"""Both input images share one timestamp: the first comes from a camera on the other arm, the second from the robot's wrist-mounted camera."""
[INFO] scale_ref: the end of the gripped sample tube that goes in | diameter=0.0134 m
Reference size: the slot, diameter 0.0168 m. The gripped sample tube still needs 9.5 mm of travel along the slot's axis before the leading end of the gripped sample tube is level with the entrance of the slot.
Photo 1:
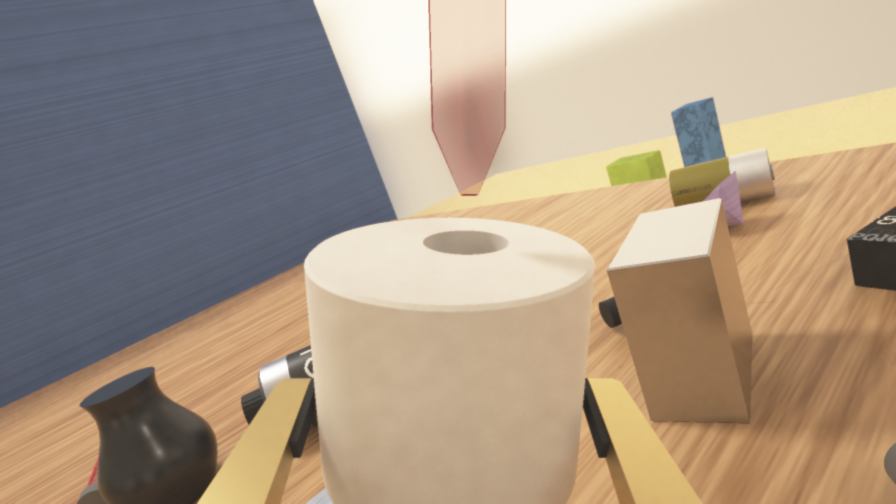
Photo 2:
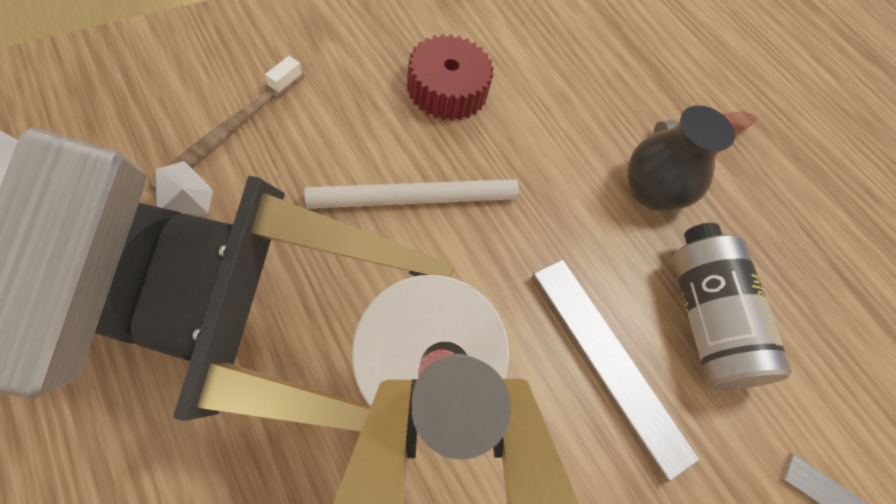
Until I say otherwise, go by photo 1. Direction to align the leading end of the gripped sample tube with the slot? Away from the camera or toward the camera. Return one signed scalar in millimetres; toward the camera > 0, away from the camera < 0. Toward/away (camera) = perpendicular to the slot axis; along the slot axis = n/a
-1.4

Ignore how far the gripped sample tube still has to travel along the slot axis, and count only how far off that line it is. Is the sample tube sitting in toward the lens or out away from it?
in
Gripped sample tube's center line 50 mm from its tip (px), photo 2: (450, 387)
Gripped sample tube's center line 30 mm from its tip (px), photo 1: (467, 21)
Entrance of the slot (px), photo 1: (465, 241)
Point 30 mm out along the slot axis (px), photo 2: (443, 375)
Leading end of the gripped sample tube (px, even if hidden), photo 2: (439, 370)

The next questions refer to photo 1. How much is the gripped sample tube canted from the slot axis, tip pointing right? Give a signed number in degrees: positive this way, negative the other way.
1
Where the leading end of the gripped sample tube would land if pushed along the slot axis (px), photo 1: (468, 243)
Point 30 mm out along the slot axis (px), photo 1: (467, 78)
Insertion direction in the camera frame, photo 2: [0.01, 0.14, 0.99]
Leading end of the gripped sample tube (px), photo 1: (469, 195)

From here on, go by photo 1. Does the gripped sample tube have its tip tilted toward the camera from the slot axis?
Yes
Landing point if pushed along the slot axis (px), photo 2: (440, 367)
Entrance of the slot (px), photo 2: (444, 367)
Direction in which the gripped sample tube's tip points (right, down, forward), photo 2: [-0.06, 0.15, 0.99]

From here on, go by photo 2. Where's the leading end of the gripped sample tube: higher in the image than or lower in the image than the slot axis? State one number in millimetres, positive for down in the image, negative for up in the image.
0.2

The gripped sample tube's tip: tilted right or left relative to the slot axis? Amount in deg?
Left, 4°

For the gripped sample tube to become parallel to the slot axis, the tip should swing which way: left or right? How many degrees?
Right, 4°
